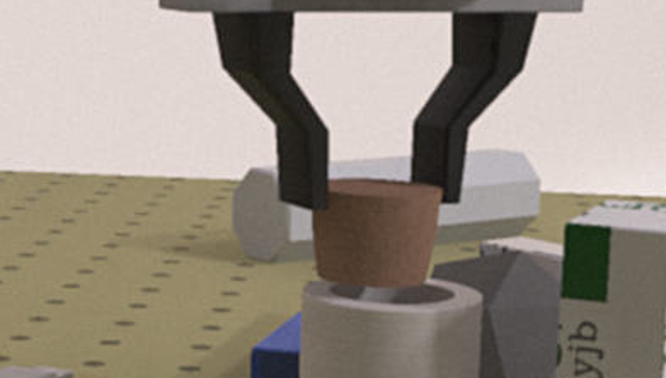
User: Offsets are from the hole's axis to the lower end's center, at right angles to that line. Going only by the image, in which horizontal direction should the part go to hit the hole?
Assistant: Rightward

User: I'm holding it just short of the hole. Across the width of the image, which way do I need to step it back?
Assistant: To the right.

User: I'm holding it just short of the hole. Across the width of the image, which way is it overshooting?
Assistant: To the left.
